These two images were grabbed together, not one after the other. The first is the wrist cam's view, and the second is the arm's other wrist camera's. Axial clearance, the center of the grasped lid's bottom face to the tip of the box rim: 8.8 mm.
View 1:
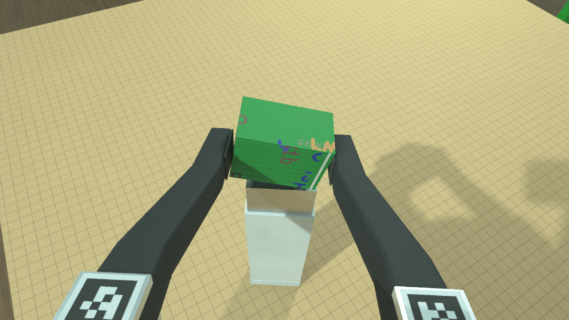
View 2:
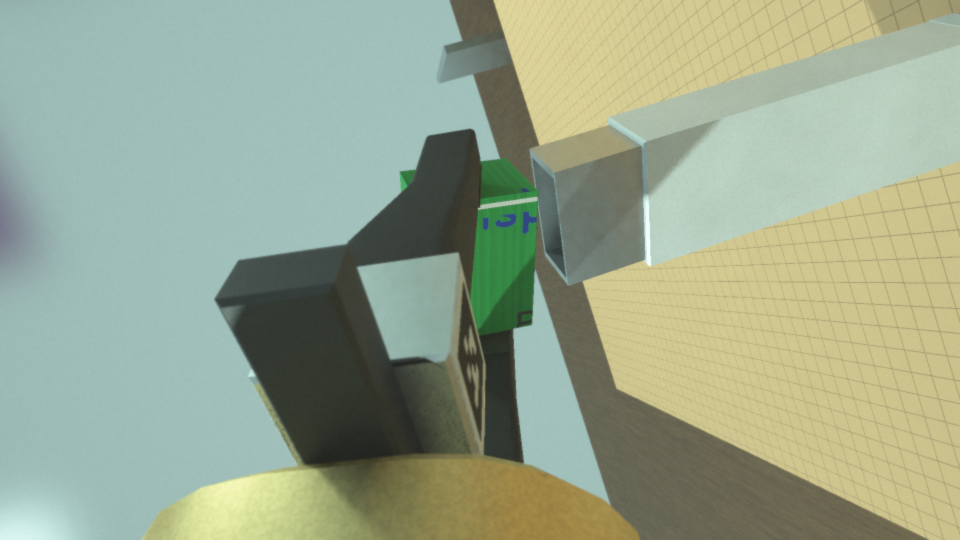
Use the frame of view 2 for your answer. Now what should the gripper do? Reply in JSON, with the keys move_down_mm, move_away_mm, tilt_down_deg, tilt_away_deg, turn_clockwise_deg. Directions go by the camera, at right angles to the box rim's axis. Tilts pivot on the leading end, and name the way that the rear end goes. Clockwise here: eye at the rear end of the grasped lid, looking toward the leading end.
{"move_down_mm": -3.5, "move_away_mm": -2.0, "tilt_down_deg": 8, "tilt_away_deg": 7, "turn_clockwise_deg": 0}
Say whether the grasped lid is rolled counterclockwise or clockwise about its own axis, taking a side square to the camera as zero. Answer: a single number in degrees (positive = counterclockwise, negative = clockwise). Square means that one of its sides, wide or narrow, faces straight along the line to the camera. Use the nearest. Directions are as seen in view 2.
-31
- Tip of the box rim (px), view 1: [282, 174]
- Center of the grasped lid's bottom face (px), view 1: [273, 163]
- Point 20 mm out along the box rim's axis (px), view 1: [283, 148]
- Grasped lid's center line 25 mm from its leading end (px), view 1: [286, 129]
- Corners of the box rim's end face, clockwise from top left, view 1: [248, 159], [316, 163], [317, 191], [245, 187]
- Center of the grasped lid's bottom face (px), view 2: [519, 242]
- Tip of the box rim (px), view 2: [549, 218]
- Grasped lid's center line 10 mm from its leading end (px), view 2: [483, 248]
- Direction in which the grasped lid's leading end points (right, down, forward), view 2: [0.95, -0.17, 0.26]
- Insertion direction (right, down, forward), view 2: [0.94, -0.31, 0.14]
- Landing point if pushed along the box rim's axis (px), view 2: [551, 231]
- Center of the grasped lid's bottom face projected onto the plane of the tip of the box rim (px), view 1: [273, 174]
